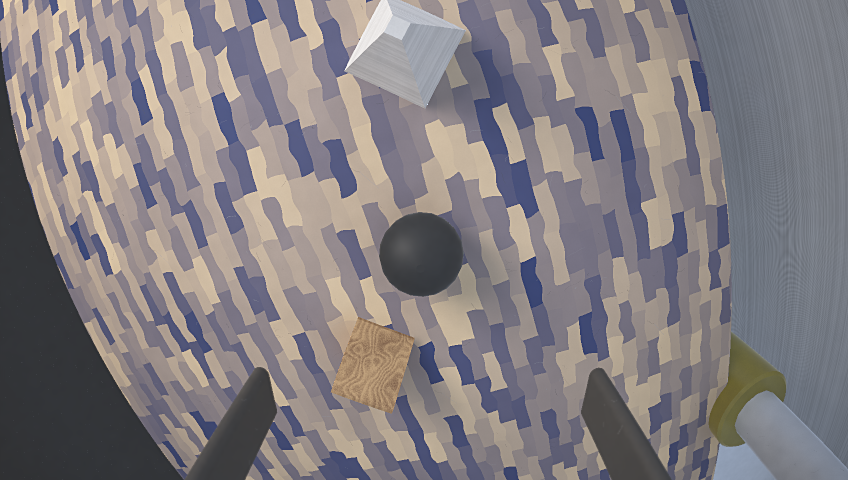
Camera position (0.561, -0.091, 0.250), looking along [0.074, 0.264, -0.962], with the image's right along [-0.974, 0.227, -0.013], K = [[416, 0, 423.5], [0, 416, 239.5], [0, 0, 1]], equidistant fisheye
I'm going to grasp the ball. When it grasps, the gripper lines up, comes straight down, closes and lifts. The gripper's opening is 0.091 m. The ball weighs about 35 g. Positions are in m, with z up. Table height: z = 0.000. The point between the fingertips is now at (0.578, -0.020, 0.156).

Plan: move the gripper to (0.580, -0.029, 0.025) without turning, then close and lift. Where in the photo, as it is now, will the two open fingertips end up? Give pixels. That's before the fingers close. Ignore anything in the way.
(342, 241) and (502, 241)

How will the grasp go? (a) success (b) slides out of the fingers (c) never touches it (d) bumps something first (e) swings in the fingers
a

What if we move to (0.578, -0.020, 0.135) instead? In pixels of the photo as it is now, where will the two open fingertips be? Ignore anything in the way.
(293, 356) and (565, 356)

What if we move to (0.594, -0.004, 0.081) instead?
(306, 330) and (500, 332)
